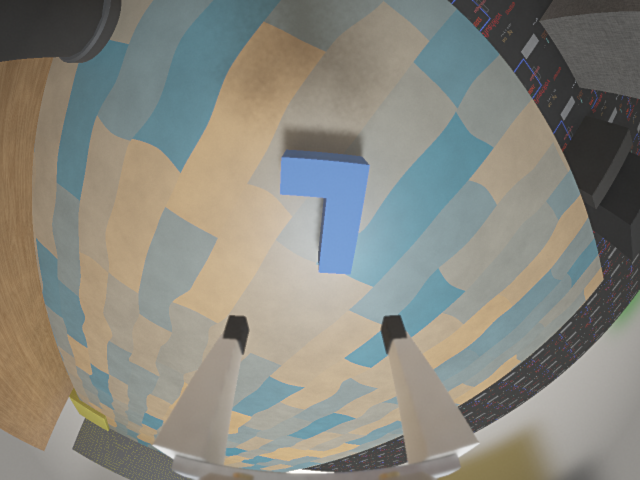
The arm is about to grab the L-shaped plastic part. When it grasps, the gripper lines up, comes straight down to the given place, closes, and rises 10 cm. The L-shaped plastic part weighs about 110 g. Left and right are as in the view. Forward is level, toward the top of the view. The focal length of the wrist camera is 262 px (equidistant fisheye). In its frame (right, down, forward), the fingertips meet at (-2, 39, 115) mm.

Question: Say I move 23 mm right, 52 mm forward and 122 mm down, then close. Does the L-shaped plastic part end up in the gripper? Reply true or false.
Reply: false
